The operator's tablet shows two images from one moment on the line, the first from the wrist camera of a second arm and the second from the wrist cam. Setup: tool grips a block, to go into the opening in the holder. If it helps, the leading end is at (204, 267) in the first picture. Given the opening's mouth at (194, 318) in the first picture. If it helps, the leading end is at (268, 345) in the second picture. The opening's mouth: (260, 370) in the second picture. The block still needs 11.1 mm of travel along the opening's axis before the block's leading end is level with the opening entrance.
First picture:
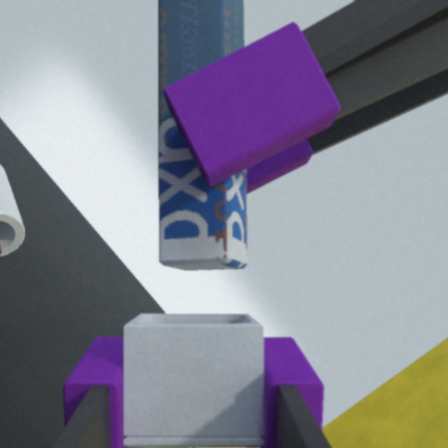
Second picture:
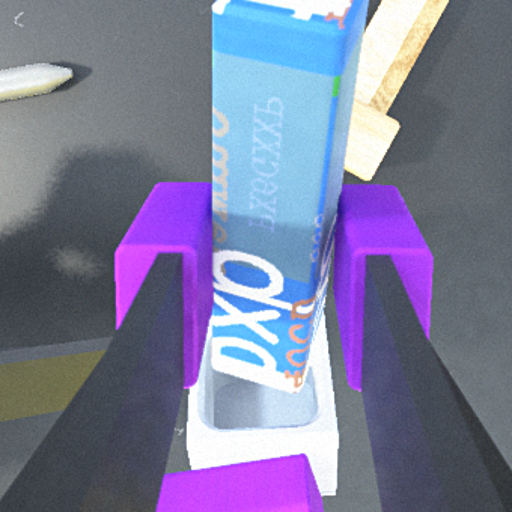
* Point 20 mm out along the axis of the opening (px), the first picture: (194, 226)
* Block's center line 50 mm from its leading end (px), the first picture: (202, 50)
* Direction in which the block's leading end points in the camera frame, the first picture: [0.01, 1.00, -0.07]
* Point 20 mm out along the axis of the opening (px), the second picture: (255, 304)
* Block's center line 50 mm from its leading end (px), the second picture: (285, 126)
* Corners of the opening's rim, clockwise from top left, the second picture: (206, 326), (311, 320), (321, 419), (202, 427)
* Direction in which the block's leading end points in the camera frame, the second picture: [-0.06, 0.80, 0.59]
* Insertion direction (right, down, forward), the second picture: [0.02, 0.80, 0.60]
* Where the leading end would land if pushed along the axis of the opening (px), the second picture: (270, 380)
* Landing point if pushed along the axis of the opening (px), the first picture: (204, 317)
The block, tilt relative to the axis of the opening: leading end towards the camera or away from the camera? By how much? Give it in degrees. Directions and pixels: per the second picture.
Towards, 0.3°
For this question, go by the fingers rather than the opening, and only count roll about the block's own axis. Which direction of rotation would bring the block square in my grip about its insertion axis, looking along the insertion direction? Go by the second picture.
Counterclockwise
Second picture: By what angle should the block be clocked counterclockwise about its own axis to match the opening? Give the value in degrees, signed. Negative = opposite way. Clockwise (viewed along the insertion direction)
19.6
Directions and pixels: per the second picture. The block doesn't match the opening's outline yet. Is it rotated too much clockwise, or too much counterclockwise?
It's rotated too much clockwise.
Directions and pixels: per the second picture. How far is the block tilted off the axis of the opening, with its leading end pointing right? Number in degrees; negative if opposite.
-4.9
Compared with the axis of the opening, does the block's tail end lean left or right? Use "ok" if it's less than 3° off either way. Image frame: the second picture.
Right
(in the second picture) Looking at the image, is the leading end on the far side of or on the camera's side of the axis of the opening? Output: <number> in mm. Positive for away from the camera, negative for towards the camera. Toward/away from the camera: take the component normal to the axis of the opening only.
-2.4
